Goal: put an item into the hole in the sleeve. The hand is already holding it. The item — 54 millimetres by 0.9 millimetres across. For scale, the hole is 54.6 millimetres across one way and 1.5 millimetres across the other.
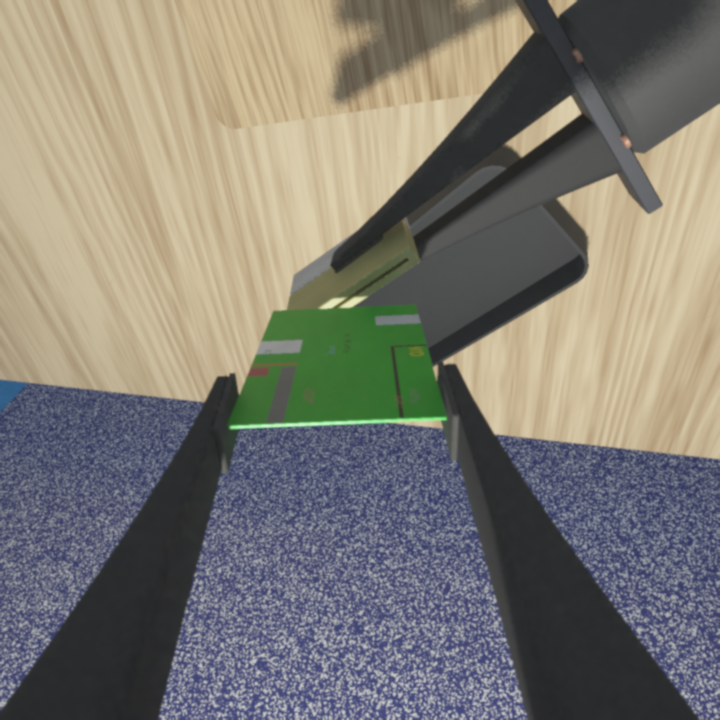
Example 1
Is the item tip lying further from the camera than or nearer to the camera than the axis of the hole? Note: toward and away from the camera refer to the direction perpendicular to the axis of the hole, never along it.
further
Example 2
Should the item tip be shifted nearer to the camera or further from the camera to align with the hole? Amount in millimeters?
1.6 mm nearer
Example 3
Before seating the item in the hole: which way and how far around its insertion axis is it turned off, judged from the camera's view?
clockwise 32.9°
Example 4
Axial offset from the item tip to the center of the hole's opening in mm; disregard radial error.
5.6 mm
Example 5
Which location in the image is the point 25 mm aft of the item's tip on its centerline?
[342, 332]
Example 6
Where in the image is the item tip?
[344, 308]
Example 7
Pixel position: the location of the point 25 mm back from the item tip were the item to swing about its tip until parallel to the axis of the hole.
[344, 339]
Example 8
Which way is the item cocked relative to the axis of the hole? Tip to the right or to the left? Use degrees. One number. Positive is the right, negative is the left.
1.2
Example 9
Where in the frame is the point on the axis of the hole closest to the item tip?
[349, 304]
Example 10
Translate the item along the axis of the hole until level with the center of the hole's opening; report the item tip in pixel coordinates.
[344, 302]
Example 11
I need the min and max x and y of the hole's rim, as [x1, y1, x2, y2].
[294, 258, 407, 335]
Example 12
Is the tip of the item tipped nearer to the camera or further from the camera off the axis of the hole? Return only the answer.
further
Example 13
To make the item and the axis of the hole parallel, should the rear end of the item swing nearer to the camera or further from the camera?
further
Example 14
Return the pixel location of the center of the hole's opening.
[349, 298]
